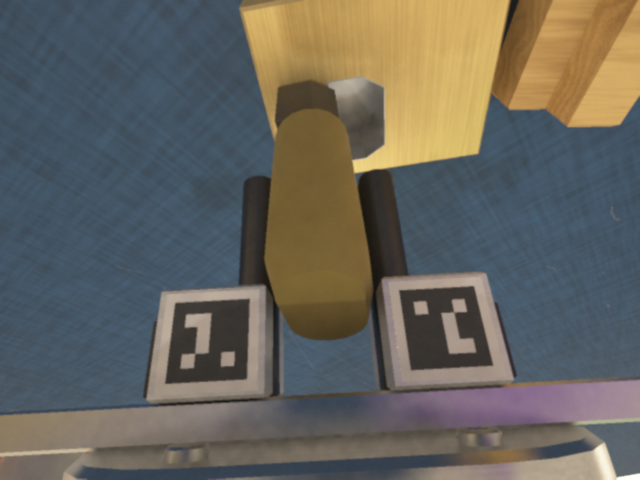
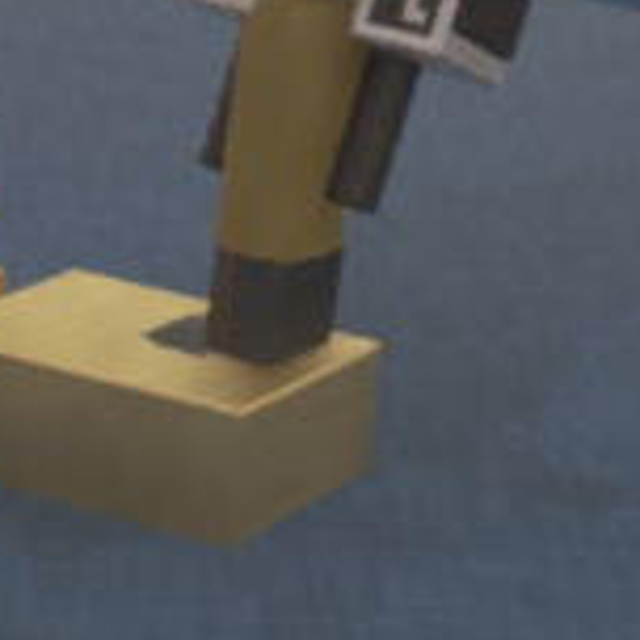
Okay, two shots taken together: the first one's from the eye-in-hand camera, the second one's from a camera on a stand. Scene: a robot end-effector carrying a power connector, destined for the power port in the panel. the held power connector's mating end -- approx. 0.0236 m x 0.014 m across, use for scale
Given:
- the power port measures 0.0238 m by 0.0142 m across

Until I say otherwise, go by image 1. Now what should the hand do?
Swing the power connector's back end 3 degrees towards the camera, pivoting on its tip. Roll it 2 degrees clockwise, as seen from its back end. Move the power connector 12.2 mm right and 3.2 mm away from the camera. Then guide it straight in.
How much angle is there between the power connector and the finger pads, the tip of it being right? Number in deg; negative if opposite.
0
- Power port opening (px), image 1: (358, 121)
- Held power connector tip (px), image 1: (314, 123)
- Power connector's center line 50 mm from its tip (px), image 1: (322, 268)
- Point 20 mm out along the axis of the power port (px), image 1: (370, 159)
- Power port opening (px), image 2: (203, 333)
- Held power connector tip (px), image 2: (262, 346)
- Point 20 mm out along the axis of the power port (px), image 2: (213, 218)
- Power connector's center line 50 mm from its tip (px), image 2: (305, 49)
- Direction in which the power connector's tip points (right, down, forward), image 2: [-0.14, 0.97, 0.19]
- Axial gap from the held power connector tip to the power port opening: 1.0 mm
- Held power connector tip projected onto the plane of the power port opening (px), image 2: (262, 352)
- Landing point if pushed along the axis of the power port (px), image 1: (313, 121)
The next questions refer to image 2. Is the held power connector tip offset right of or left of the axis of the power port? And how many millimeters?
Right, 10.0 mm
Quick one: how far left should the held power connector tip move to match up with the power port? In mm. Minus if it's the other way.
10.0
